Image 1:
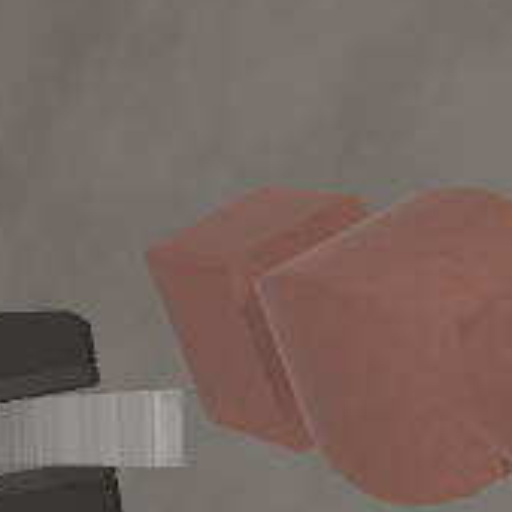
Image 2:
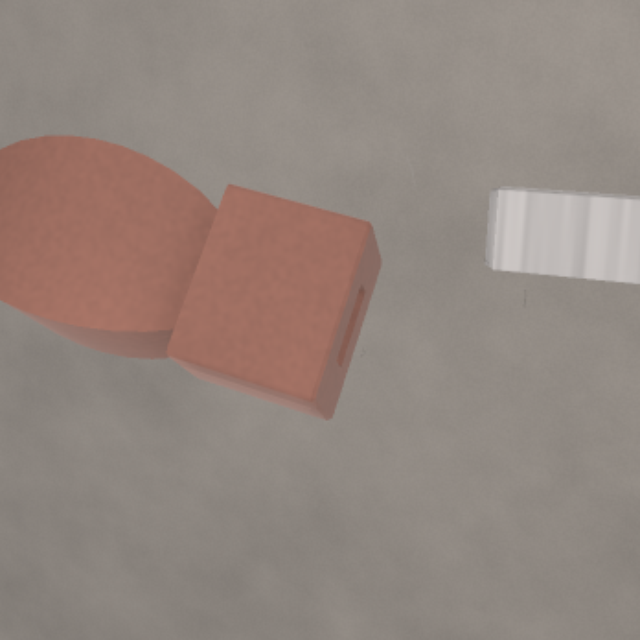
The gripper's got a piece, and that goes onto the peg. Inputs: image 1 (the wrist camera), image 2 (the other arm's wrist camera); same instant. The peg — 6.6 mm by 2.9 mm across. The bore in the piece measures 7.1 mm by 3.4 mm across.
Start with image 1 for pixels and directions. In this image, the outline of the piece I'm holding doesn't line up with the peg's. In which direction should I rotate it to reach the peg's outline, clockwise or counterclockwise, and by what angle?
Clockwise, 26.5°.
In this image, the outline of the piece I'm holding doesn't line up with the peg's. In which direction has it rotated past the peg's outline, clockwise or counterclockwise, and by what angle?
Counterclockwise, 26.5°.
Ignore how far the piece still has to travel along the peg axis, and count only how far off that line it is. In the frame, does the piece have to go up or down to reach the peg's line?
It has to go down in the frame.
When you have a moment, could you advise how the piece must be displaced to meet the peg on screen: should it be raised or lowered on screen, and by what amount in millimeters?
Lowered, 9.6 mm
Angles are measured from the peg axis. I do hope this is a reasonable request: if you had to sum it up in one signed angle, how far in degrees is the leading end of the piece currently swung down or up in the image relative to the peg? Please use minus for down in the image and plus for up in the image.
+10.2°
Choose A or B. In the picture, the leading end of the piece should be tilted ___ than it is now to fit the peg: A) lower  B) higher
A
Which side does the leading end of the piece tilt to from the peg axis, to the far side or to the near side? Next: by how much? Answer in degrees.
far side, 1.2°
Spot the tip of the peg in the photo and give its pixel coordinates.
(174, 428)
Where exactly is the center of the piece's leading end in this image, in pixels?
(238, 306)
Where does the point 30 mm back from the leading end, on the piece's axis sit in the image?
(473, 354)
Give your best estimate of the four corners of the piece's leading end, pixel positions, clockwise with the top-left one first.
(140, 249), (267, 182), (330, 359), (209, 427)
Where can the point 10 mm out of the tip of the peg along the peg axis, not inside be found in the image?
(233, 426)
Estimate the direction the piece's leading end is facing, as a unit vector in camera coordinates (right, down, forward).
[-0.37, -0.17, 0.91]
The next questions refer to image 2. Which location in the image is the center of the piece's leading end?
(351, 325)
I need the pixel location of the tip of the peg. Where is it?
(488, 226)
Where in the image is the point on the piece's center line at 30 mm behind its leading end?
(48, 234)
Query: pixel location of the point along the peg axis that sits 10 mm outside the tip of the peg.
(368, 216)
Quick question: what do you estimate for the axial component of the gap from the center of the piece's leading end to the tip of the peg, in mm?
11.0 mm
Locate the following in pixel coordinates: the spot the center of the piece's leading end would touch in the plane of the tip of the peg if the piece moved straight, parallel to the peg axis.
(480, 340)
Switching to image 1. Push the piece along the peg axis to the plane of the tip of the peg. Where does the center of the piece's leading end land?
(172, 315)
